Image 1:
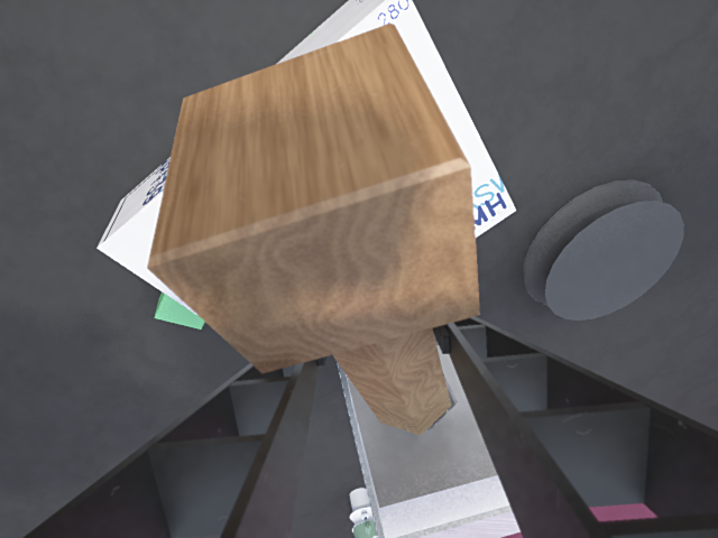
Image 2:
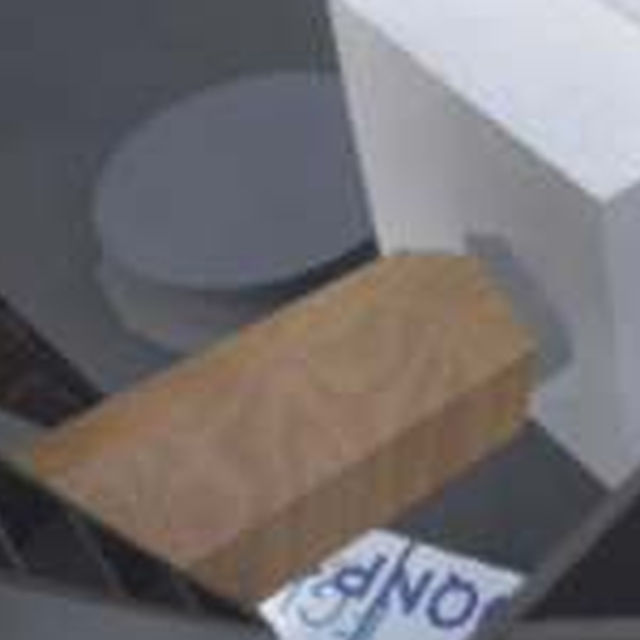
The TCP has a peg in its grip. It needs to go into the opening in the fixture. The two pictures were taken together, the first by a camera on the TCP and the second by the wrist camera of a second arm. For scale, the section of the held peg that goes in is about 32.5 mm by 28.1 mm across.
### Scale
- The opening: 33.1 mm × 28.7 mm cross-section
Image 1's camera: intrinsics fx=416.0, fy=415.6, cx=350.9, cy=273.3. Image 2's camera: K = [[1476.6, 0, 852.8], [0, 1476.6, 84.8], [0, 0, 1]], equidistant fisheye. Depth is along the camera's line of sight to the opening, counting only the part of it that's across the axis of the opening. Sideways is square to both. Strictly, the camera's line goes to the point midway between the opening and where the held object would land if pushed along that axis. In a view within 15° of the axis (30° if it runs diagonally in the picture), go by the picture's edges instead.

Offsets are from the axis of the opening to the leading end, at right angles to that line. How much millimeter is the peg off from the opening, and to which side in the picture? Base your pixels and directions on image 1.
2.0 mm to the left

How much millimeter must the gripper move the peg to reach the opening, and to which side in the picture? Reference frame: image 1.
2.0 mm to the right

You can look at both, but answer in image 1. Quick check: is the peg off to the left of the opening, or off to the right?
It's off to the left.

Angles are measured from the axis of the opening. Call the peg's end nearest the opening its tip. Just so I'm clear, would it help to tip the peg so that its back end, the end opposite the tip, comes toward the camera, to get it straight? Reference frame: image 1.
No

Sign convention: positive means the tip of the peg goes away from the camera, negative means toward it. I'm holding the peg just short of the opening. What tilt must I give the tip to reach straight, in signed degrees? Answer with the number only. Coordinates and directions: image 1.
-15.1

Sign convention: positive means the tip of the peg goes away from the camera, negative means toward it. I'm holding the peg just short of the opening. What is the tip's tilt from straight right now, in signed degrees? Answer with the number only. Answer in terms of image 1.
15.1

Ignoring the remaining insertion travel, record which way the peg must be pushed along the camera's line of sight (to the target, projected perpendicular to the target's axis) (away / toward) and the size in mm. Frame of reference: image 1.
Away, 8.5 mm

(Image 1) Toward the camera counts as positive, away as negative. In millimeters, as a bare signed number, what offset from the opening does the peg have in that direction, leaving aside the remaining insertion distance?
8.5

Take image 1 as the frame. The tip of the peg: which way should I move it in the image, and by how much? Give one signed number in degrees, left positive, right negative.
7.8°

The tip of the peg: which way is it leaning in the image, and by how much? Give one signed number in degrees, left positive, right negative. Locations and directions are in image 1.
-7.8°

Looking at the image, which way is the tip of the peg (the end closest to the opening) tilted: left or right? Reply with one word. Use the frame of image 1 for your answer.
right

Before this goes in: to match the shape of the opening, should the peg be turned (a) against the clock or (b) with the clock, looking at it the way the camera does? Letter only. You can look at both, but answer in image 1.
a

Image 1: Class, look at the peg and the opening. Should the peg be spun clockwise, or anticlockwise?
anticlockwise
